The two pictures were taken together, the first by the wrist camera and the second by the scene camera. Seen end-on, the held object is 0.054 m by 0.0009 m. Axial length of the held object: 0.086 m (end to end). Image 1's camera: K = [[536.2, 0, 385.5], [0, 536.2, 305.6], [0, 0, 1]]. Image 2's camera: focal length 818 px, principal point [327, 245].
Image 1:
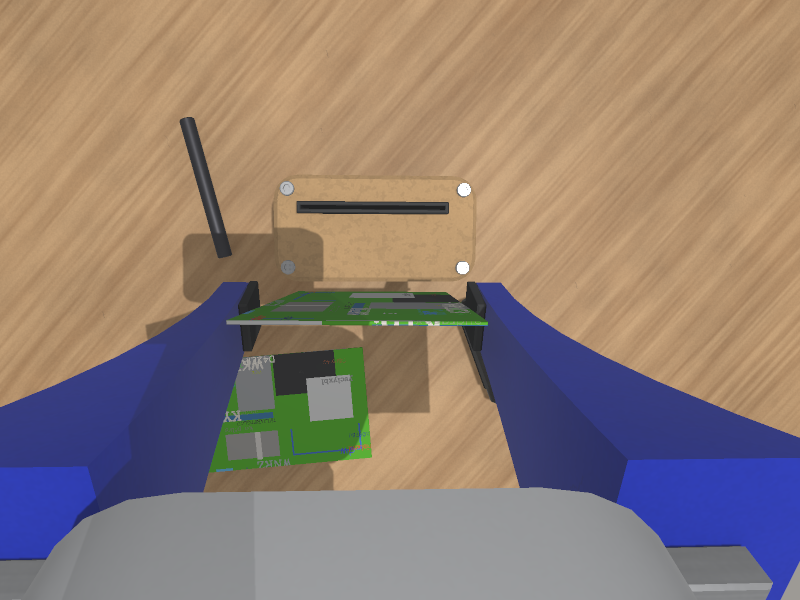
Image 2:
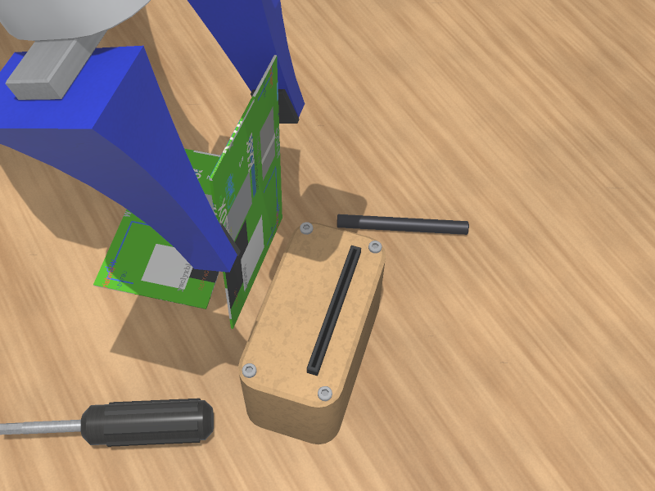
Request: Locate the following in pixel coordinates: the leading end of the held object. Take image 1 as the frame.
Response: [372, 292]
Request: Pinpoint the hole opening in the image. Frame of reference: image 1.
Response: [373, 207]
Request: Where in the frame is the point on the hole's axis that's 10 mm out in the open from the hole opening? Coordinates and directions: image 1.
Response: [373, 204]
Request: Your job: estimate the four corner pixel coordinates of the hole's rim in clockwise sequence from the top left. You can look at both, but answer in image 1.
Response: [302, 204], [442, 206], [442, 209], [302, 208]
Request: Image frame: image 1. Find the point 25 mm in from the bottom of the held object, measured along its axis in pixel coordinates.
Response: [369, 298]
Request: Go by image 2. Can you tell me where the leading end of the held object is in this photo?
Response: [257, 270]
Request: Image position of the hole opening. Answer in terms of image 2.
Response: [335, 305]
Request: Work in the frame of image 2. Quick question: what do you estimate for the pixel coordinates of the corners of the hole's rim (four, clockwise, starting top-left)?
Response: [352, 250], [356, 251], [315, 365], [312, 363]
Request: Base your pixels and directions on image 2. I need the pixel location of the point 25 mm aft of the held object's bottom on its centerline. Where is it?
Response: [254, 232]
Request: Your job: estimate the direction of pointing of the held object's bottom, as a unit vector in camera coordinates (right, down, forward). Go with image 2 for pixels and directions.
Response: [-0.02, 0.58, 0.82]
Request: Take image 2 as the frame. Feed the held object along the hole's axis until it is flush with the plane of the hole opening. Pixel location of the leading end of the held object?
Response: [259, 282]
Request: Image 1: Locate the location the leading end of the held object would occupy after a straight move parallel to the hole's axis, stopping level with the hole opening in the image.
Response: [371, 291]
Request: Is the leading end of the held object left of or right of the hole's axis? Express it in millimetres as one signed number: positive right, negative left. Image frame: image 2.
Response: -29
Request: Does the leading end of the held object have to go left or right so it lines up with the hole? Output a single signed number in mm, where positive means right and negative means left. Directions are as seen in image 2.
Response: 29
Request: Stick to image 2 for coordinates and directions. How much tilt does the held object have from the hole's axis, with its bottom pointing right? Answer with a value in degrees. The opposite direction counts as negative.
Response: -1
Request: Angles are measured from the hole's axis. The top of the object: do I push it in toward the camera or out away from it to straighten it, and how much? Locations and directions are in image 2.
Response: In toward the camera, 3 degrees
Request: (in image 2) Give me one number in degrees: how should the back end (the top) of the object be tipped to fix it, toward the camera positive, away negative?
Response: +3°
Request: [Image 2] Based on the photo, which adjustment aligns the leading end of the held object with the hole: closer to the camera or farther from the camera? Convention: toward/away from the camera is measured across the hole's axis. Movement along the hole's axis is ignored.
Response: Closer
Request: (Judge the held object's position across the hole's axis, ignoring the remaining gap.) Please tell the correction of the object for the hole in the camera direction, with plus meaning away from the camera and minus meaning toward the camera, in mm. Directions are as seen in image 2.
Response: -12 mm
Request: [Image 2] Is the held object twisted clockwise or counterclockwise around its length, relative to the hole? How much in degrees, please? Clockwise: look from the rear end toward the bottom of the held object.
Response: 0 deg
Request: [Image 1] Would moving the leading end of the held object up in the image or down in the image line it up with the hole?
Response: Up
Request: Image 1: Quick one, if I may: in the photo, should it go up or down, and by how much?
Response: Up, 32 mm
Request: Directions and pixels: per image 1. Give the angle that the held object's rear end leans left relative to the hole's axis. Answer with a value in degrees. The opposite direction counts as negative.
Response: 3
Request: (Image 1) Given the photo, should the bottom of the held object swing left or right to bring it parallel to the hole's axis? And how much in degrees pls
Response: 3 deg left
